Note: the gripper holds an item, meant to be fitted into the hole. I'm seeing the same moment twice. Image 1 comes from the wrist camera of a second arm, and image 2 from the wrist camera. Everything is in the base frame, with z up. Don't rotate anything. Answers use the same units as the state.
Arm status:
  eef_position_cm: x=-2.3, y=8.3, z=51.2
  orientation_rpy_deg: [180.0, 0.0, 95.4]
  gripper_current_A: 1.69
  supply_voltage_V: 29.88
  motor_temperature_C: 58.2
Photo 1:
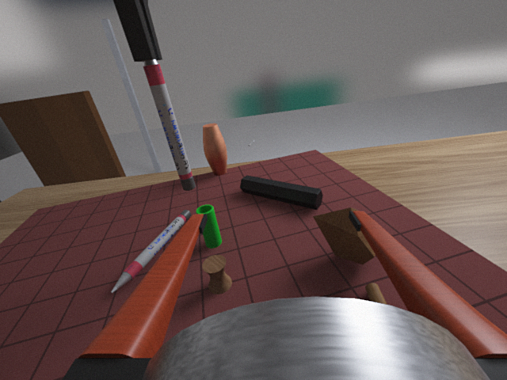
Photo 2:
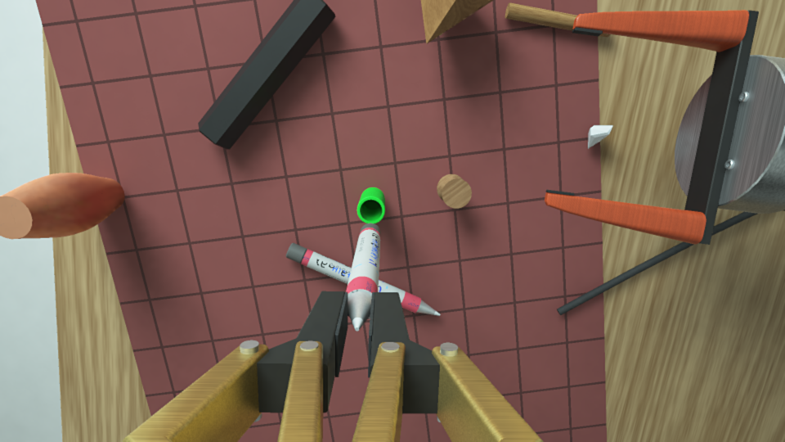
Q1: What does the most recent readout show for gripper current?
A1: 1.69 A
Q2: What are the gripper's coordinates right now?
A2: x=-2.3, y=8.3, z=51.2
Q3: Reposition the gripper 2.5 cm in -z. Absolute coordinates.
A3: x=-2.3, y=8.3, z=48.7
